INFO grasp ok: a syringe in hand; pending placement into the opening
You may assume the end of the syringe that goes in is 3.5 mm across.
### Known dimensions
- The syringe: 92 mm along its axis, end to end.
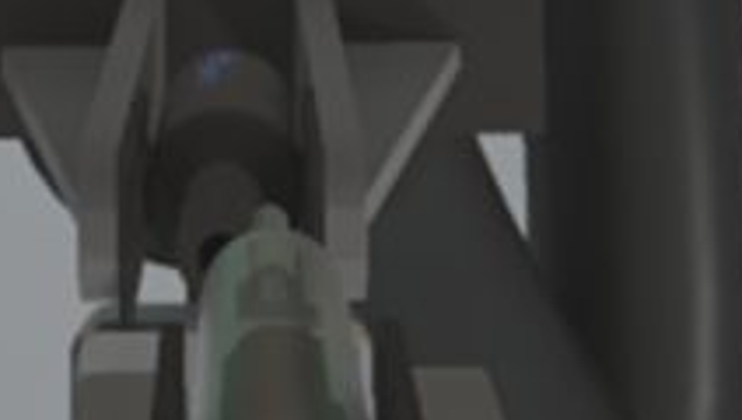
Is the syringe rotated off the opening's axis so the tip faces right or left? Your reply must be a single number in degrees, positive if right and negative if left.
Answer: 0
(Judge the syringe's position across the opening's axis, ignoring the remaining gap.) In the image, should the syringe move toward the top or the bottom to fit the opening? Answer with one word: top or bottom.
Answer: bottom
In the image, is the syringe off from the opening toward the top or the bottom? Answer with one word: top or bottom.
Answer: top
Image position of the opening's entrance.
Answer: (221,257)
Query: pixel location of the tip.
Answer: (269,222)
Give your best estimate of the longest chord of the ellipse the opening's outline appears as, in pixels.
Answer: 49 px
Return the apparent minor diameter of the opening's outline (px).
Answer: 49 px
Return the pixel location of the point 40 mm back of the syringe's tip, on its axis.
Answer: (278,389)
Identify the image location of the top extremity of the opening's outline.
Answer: (221,233)
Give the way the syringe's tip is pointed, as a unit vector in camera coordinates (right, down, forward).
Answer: [0.00, 0.00, 1.00]
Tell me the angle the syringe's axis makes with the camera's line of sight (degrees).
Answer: 14 deg
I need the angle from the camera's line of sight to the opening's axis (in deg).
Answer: 16 deg
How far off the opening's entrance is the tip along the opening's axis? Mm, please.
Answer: 11 mm
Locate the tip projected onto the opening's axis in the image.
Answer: (219,294)
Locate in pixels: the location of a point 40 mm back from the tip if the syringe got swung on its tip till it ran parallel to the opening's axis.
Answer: (278,389)
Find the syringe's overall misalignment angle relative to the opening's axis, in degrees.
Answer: 0 deg
